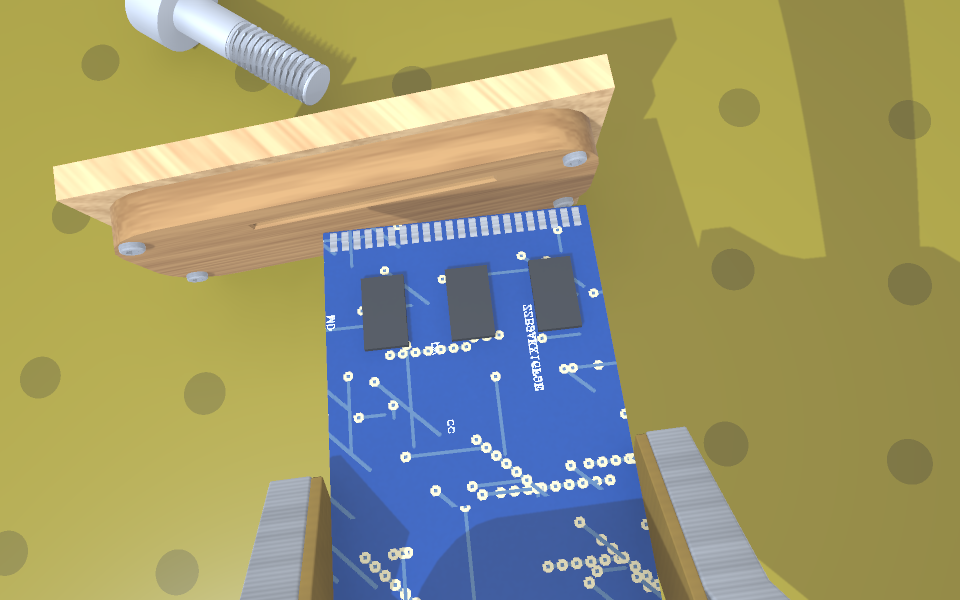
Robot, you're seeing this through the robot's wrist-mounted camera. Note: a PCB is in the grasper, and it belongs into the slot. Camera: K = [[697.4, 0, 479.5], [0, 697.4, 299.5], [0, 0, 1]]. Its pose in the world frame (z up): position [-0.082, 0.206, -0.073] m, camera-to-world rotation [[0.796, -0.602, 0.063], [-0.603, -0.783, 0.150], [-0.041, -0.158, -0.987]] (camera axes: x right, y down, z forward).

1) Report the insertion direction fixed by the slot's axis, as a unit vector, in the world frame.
[0.44, 0.90, 0.00]

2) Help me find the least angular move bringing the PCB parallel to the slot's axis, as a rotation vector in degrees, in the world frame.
[12, -6, 4]

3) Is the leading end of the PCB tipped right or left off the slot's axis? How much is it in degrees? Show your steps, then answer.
Leading end at (455, 220)
50 mm back along its center line: (488, 517)
If it were straight, that would be at (512, 512)
The difference has a component of 28.0 px left
At about 6.45 px/mm, that's 28.0 / 6.45 = 4.3 mm
Its tail end leans asin(4.3 / 50) = 5° that way, so its leading end points right
So: 5° right

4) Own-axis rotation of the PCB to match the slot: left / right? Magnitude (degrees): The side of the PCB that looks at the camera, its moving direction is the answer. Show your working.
Across its leading end, its midline runs from (326, 234) to (583, 206)
Matched to the slot, that would run from (327, 237) to (583, 202)
So it's rolled about 3° right
So: 3° left

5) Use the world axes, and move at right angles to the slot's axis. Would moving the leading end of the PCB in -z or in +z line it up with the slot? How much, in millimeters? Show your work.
Move right ≈ -13.9 mm, along [0.90, -0.44, -0.08]
Move away from the camera ≈ 10.3 mm, along [-0.07, 0.04, -1.00]
z: -13.9 × -0.08 + 10.3 × -1.0 = -9.2 mm
So: 9.2 mm -z

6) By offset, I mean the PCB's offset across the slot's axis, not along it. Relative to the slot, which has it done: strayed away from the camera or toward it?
toward

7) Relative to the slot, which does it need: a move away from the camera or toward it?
away

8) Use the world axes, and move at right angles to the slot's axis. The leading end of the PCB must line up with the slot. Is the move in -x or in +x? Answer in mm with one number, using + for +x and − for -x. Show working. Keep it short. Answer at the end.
Move right ≈ -13.9 mm, along [0.90, -0.44, -0.08]
Move away from the camera ≈ 10.3 mm, along [-0.07, 0.04, -1.00]
x: -13.9 × 0.9 + 10.3 × -0.07 = -13.2 mm
So: -13.2

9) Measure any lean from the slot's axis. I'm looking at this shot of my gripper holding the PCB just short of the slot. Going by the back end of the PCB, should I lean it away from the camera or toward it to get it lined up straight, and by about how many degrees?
Away from the camera, 13°

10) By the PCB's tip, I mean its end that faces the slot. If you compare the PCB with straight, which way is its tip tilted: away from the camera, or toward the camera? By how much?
Away from the camera, 13 degrees
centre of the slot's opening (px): (373, 202)
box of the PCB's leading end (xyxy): [325, 204, 583, 236]
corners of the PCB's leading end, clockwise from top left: (325, 232), (583, 204), (582, 208), (327, 236)
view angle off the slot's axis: 71°
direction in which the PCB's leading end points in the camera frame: [-0.11, -0.92, 0.38]
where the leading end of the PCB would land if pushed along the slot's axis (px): (445, 171)
